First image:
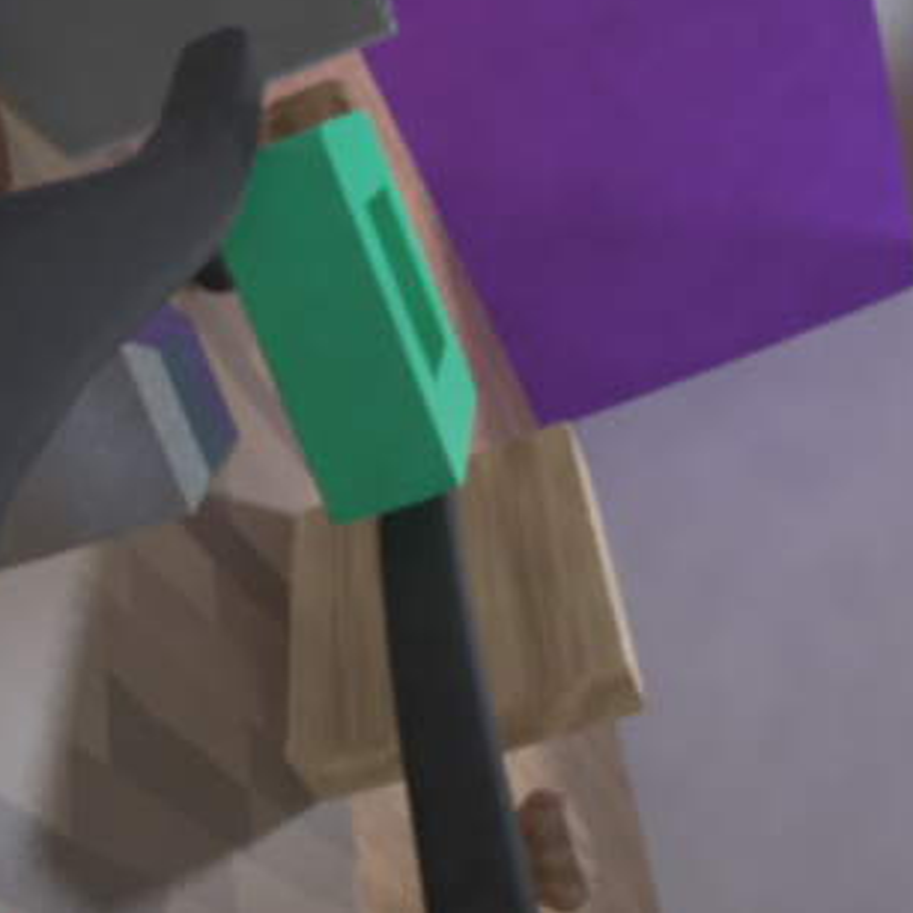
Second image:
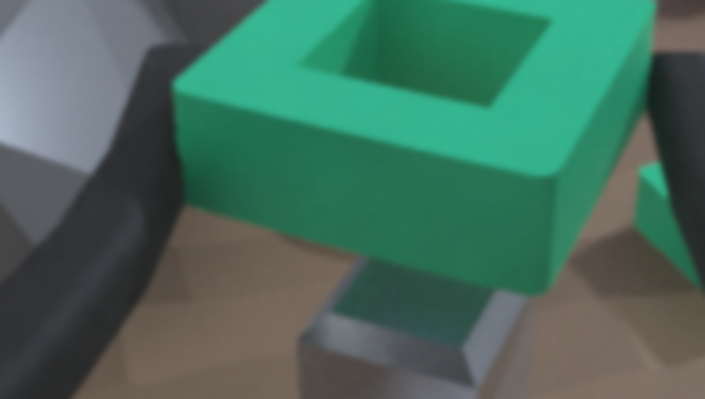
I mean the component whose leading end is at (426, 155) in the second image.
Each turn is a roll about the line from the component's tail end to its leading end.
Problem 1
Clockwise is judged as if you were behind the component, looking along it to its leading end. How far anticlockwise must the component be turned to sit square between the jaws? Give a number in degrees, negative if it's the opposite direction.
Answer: 22
